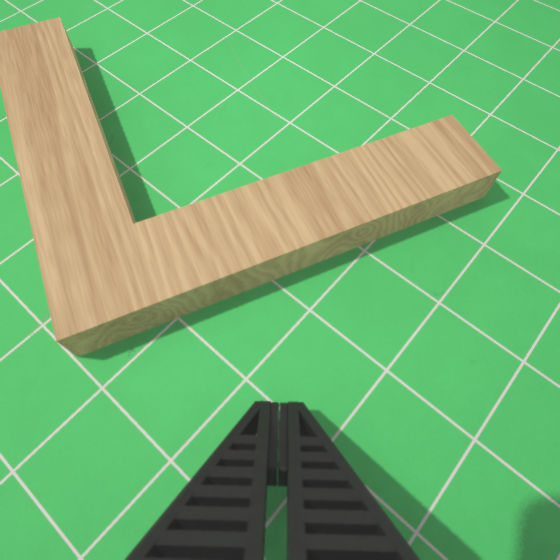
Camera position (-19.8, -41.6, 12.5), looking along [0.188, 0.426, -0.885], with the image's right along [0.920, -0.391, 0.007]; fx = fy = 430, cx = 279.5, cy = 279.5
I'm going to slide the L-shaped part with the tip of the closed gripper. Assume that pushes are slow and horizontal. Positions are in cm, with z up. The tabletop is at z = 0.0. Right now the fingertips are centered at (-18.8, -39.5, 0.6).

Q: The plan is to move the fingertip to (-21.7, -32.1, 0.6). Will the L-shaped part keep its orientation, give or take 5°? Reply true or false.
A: false
